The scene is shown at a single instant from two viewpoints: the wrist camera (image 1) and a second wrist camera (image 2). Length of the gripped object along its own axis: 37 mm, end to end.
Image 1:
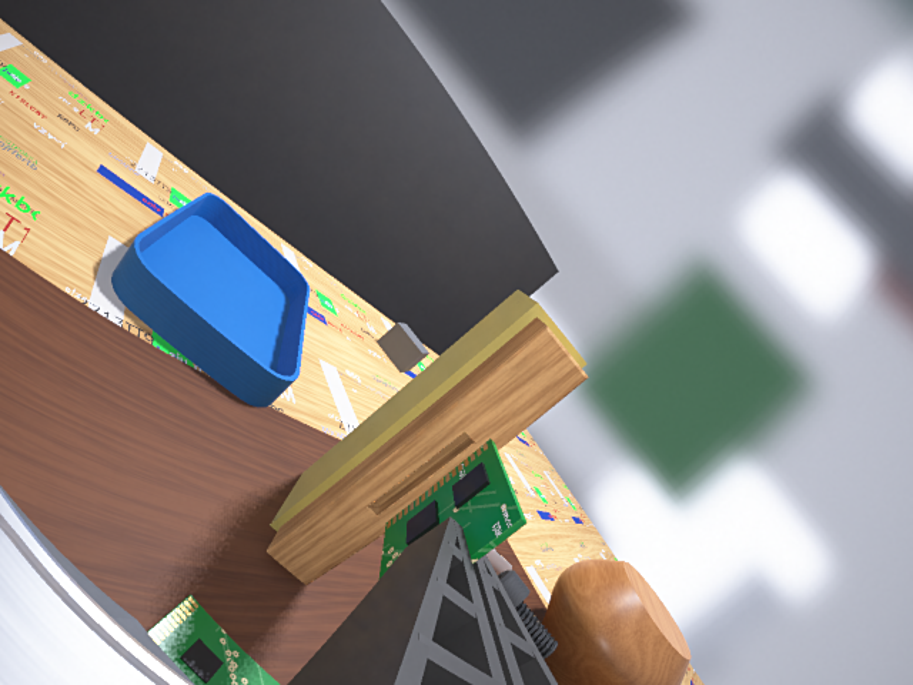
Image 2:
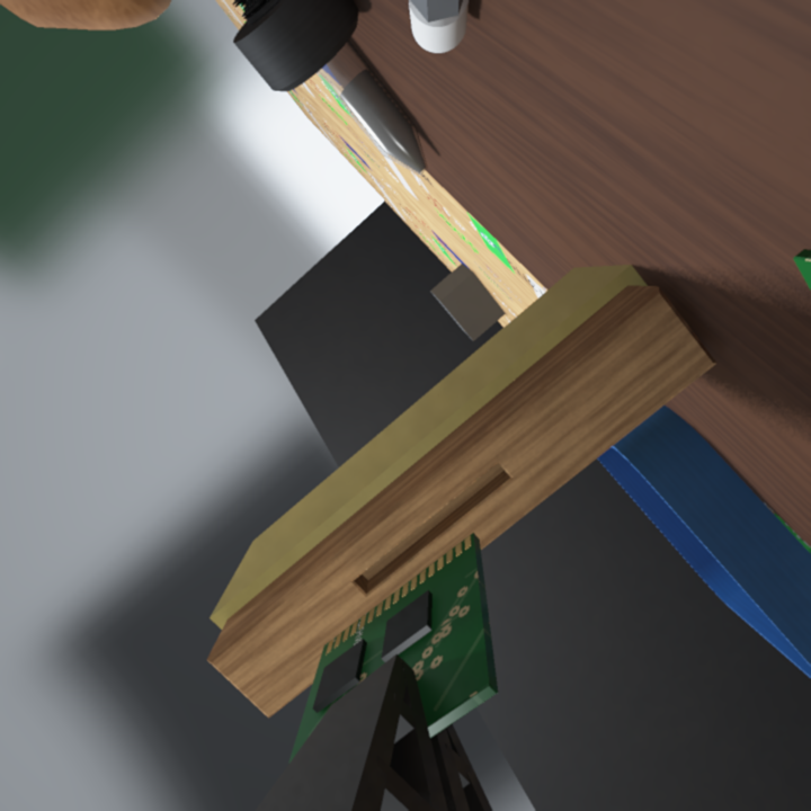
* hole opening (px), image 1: (418, 477)
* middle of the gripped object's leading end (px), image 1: (438, 484)
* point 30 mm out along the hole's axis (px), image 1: (409, 541)
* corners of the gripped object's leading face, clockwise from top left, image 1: (386, 522), (490, 437), (494, 442), (390, 526)
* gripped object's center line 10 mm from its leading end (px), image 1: (440, 504)
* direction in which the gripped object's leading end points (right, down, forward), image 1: [-0.07, -0.17, 0.98]
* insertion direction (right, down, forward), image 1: [-0.01, -0.21, 0.98]
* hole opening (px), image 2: (430, 530)
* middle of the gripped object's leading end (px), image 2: (399, 593)
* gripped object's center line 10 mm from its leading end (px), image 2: (394, 628)
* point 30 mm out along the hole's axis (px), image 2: (440, 615)
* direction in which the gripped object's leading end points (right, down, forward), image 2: [0.06, -0.25, 0.97]
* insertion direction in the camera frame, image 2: [-0.01, -0.21, 0.98]
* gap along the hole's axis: 0.014 m
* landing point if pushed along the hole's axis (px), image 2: (399, 557)
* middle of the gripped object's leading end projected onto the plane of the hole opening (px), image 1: (440, 459)
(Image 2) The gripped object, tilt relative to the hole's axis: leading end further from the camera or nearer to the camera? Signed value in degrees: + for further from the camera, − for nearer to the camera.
-2
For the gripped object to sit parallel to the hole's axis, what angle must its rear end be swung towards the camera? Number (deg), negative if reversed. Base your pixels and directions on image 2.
+2
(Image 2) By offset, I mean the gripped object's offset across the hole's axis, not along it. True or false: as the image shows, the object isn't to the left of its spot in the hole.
False
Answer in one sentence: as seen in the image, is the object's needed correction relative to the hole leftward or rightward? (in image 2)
Its needed correction is rightward.
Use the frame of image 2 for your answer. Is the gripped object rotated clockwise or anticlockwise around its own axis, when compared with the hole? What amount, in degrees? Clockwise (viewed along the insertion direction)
0°
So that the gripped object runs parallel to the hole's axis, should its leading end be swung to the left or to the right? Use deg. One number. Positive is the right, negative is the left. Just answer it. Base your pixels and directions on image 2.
-4
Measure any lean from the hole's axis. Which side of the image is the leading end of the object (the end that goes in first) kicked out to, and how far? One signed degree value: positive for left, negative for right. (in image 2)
-4°
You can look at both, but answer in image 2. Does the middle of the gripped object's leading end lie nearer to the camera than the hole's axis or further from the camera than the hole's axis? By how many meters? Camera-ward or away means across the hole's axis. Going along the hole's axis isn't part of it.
0.005 m further
